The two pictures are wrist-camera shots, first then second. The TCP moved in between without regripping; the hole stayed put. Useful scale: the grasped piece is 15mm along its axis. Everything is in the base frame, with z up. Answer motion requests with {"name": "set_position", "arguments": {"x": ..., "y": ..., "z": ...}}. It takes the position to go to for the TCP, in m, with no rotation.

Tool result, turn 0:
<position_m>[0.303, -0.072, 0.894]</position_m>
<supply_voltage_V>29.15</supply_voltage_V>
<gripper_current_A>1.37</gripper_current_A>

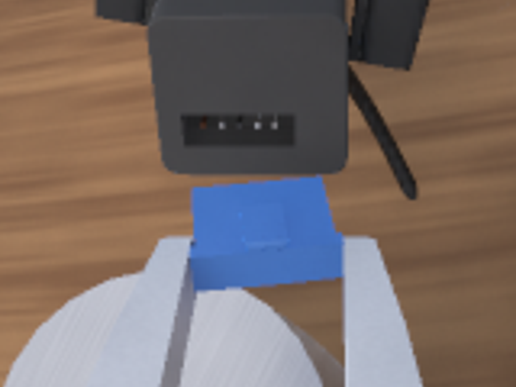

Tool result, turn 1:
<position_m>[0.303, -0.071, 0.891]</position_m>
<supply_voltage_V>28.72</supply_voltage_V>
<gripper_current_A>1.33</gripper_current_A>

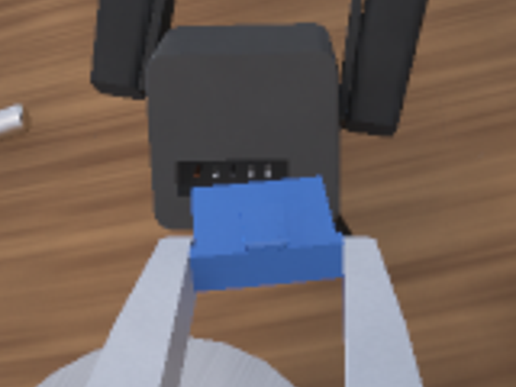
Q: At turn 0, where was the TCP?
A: [0.303, -0.072, 0.894]
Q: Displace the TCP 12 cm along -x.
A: {"name": "set_position", "arguments": {"x": 0.183, "y": -0.071, "z": 0.891}}
